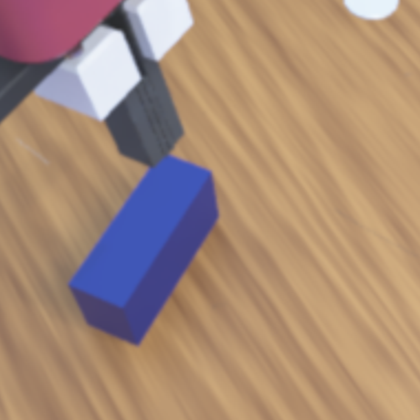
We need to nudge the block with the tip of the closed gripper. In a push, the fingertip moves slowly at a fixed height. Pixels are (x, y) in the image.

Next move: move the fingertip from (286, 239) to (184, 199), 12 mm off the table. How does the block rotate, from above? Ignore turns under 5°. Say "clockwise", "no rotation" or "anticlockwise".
anticlockwise
